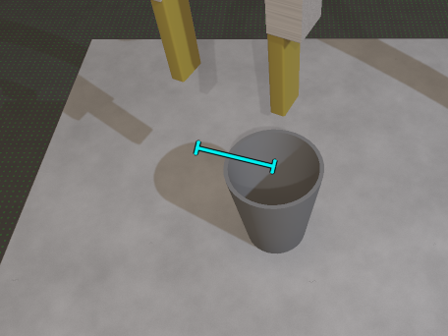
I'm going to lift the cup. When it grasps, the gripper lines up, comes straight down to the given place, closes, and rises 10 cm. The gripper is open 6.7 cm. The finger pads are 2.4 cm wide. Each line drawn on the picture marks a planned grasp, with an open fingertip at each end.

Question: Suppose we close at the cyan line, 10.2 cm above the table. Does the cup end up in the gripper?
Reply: No.
